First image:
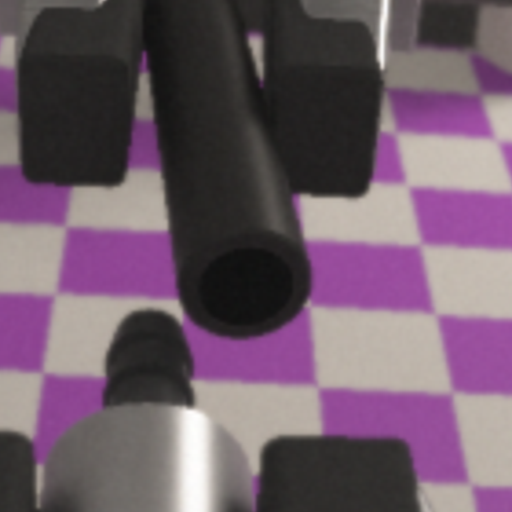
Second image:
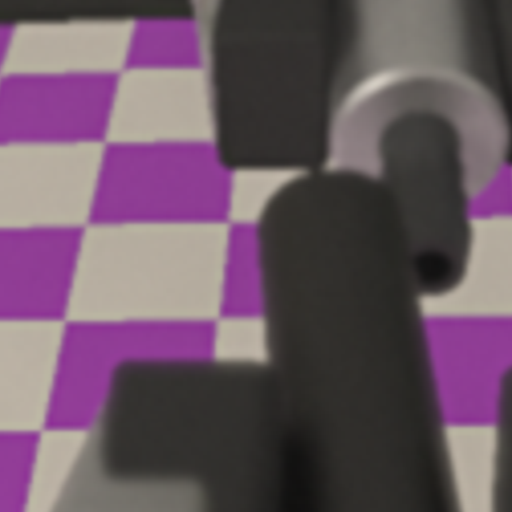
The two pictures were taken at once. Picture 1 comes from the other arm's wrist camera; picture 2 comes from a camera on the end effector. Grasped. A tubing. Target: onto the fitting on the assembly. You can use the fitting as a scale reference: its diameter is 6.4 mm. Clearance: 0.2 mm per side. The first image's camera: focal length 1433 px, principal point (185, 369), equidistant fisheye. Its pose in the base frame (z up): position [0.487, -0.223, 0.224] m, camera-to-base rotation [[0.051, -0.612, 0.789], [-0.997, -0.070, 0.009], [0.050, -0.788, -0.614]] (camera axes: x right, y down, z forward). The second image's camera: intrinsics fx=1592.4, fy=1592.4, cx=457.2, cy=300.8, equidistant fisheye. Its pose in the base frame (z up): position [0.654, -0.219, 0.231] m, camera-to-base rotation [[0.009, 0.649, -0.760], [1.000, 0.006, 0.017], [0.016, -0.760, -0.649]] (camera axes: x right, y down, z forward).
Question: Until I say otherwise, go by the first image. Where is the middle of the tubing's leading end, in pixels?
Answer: (245, 287)

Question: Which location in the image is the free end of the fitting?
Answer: (149, 335)

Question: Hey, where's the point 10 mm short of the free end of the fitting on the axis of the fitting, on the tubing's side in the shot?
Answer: (151, 257)

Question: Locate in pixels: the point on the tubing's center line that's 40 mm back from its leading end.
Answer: (195, 42)

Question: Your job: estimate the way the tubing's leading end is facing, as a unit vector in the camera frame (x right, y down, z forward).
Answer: [0.08, 0.62, -0.78]

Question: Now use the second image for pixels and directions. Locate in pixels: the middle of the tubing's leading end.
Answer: (330, 225)

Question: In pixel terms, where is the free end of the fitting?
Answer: (430, 268)

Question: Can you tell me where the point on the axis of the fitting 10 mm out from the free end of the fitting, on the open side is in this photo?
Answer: (439, 366)

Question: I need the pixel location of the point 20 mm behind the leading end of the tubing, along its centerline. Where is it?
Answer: (359, 439)

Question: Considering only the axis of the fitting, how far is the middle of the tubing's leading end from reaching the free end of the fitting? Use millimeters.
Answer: 0 mm

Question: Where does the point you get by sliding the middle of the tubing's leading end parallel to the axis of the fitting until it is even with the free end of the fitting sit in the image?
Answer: (330, 221)

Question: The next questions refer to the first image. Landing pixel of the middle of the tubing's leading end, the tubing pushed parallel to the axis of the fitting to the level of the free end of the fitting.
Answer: (246, 291)

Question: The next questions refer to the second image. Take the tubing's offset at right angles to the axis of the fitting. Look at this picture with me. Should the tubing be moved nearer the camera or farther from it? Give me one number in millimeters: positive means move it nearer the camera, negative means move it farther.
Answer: -4 mm

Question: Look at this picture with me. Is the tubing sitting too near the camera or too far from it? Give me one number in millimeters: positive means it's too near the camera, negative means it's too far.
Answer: +4 mm

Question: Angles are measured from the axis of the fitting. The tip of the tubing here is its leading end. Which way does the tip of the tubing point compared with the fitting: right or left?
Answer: Left

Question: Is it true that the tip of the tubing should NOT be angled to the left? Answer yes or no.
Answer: yes
